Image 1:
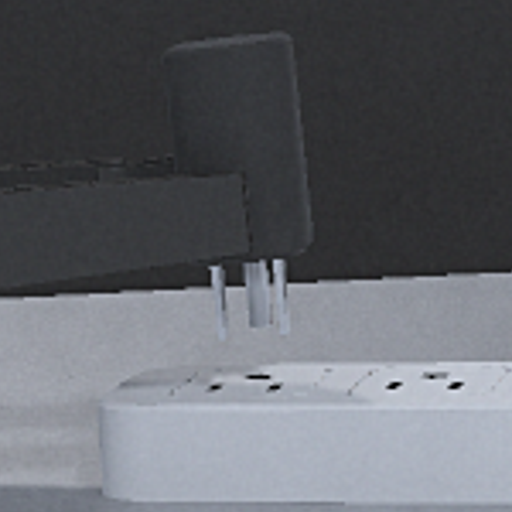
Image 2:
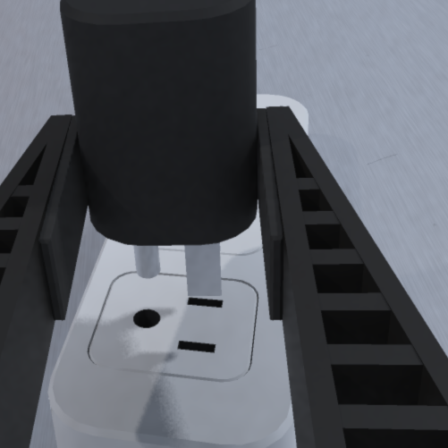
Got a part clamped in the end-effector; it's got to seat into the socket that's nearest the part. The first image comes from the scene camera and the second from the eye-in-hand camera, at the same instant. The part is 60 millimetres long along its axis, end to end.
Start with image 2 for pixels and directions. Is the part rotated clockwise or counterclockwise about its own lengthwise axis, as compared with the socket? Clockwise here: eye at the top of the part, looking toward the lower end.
counterclockwise
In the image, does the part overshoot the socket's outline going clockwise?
No.
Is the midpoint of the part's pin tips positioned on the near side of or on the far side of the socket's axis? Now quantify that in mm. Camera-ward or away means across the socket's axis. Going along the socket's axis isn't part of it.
far side, 2 mm
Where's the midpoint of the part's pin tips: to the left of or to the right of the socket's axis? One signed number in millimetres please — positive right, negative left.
1
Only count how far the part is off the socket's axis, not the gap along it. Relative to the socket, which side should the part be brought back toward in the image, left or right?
Left
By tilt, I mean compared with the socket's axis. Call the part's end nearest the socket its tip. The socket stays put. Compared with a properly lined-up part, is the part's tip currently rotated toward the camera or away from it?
The tip is rotated 2.7° away from the camera.
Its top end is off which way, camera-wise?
Toward the camera.
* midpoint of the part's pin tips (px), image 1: [258, 331]
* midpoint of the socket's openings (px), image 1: [251, 382]
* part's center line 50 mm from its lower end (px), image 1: [231, 89]
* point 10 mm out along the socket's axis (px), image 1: [248, 334]
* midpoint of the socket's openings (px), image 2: [175, 321]
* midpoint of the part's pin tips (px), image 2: [178, 271]
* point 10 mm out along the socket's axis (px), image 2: [172, 282]
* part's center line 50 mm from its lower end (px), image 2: [160, 40]
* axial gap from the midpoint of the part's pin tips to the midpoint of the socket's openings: 11 mm
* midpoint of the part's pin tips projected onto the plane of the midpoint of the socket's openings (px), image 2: [181, 313]
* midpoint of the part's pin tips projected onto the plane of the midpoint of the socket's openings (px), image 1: [261, 383]
